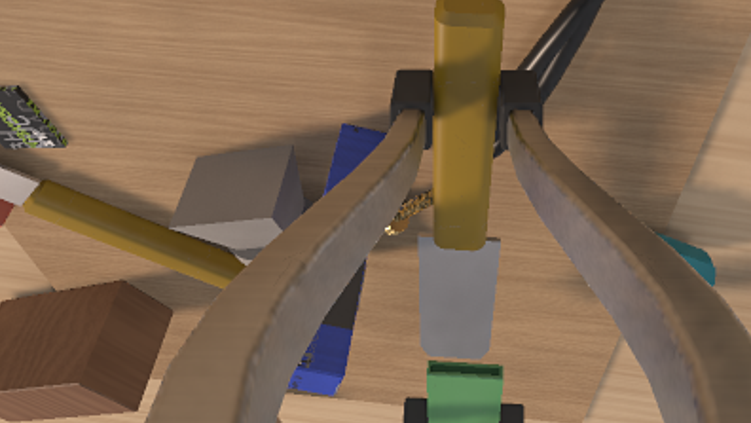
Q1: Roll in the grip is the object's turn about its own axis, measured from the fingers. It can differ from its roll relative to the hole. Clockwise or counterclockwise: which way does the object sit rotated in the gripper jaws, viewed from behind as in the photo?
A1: Clockwise
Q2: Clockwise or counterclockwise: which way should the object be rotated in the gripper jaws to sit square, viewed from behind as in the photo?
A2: Counterclockwise
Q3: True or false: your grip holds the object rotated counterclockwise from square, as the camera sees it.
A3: False
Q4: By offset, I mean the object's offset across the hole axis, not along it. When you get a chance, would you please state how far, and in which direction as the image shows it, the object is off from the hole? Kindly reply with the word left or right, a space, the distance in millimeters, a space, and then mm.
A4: left 4.0 mm
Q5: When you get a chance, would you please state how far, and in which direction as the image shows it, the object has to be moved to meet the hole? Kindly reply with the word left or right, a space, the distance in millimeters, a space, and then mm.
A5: right 4.0 mm
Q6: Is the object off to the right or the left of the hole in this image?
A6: The left
